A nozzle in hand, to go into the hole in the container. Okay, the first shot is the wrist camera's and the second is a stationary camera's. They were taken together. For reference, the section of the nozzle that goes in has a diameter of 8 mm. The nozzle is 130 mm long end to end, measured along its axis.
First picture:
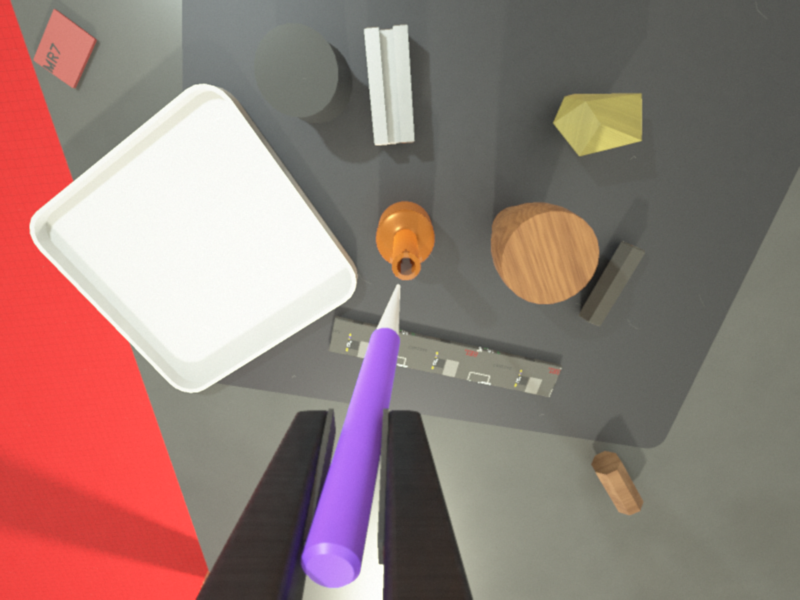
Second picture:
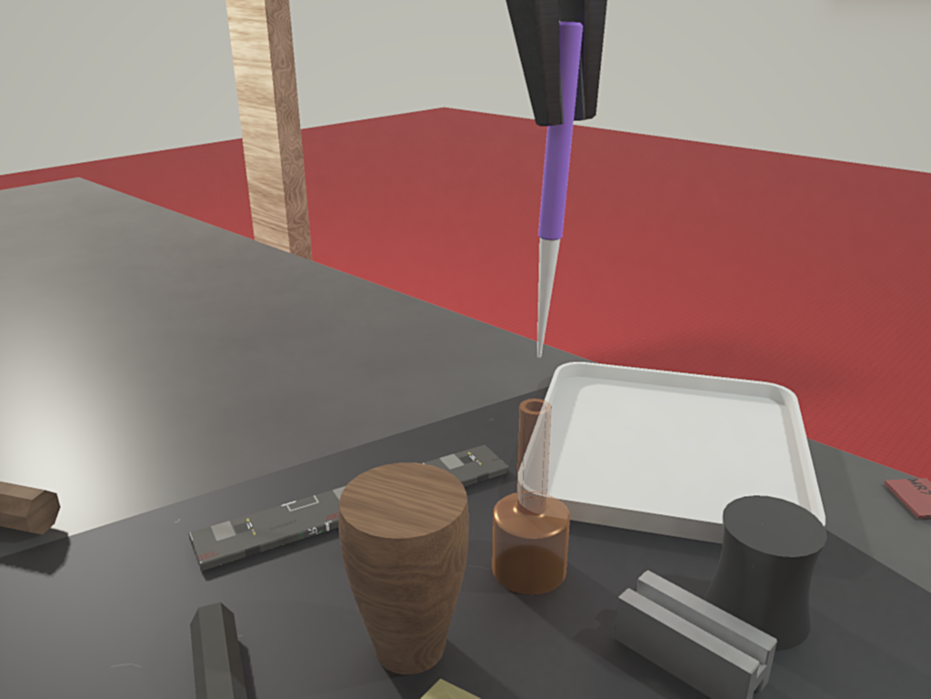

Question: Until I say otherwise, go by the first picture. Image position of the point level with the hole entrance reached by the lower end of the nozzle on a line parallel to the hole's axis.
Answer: [398, 271]
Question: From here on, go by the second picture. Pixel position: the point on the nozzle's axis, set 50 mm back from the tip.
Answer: [549, 240]
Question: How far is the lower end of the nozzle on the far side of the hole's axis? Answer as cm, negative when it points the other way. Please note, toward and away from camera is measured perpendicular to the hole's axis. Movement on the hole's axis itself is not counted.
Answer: 0.4
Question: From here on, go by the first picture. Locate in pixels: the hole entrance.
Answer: [406, 266]
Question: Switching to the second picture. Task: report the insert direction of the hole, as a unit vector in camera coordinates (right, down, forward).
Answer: [0.00, 0.91, 0.42]
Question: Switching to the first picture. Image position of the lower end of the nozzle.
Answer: [398, 286]
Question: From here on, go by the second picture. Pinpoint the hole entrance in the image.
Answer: [535, 406]
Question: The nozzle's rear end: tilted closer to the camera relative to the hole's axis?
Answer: no
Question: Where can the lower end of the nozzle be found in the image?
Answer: [539, 356]
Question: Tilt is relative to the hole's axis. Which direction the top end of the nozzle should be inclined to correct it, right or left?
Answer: It should be inclined to the left.
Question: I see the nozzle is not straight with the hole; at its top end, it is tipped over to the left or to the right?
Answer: It is tipped to the right.
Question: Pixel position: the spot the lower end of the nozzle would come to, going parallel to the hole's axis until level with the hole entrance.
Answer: [537, 401]
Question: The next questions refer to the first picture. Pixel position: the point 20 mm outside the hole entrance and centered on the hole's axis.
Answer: [406, 279]
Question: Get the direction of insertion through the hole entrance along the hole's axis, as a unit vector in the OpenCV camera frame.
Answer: [0.00, -0.36, 0.93]
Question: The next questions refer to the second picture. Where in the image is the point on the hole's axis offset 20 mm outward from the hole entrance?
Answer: [537, 364]
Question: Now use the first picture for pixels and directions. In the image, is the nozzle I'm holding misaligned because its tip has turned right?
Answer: Yes
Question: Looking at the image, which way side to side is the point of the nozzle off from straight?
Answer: Right
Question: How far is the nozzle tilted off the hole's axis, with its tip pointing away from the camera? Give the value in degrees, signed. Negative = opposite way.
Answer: 0
